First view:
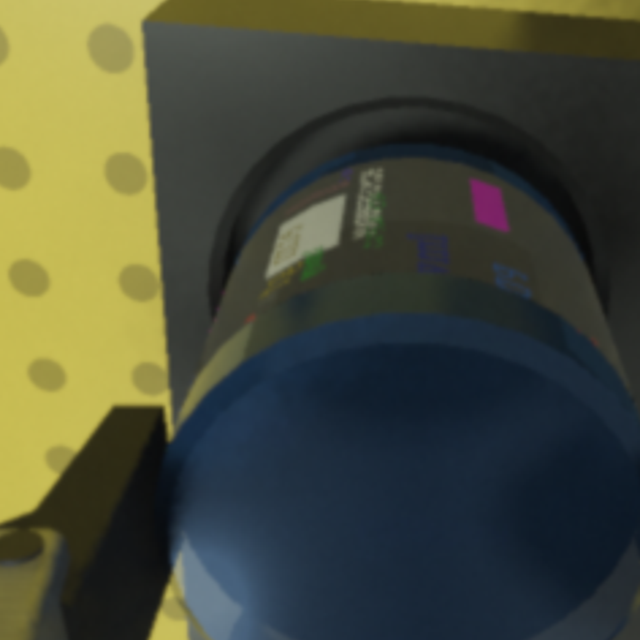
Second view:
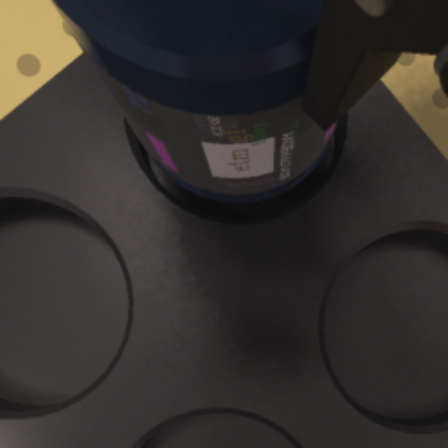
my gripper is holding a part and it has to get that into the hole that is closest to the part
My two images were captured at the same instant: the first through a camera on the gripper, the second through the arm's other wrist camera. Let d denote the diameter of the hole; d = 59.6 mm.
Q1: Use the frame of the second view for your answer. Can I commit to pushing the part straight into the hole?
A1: Yes. It's lined up and straight, so push it straight in.
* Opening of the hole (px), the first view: [409, 306]
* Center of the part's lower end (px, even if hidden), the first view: [410, 322]
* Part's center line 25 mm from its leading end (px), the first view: [409, 404]
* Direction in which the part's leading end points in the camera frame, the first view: [0.00, -0.58, 0.82]
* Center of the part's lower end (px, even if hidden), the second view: [236, 103]
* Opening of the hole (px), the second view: [238, 112]
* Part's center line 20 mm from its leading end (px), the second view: [229, 54]
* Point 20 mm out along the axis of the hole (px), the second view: [231, 67]
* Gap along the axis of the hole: 0.51 cm
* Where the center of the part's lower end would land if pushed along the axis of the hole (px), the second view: [237, 113]
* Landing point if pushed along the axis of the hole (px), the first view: [410, 308]
